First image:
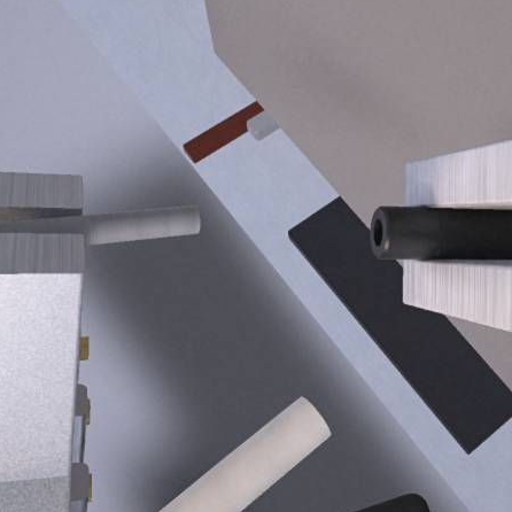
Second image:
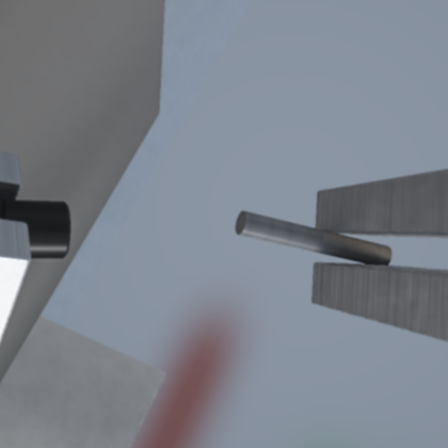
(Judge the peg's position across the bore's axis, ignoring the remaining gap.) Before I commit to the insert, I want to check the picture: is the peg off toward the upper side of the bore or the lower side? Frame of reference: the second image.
It's off toward the upper side in the picture.

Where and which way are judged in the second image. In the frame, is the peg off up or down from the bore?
up

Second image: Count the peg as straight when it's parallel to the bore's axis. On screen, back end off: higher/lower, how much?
Lower, 11°
